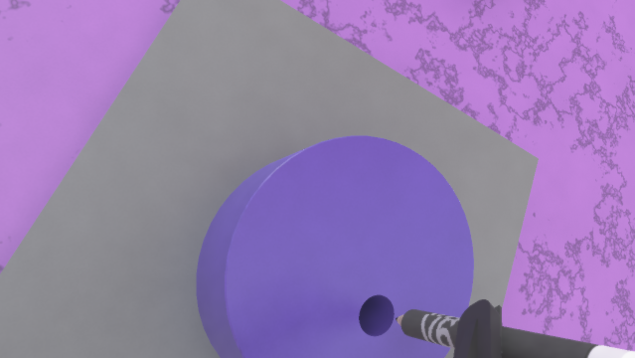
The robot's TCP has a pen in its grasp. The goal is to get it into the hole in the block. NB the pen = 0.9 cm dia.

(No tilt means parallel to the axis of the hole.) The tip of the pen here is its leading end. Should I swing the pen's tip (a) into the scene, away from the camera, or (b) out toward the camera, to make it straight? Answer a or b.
b
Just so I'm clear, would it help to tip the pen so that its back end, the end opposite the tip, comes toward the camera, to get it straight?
No
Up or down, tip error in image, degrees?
Up 2°
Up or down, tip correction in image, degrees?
Down 2°
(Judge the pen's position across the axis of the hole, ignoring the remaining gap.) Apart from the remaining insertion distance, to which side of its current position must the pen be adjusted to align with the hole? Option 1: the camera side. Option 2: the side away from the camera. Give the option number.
1
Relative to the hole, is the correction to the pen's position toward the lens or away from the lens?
Toward the lens
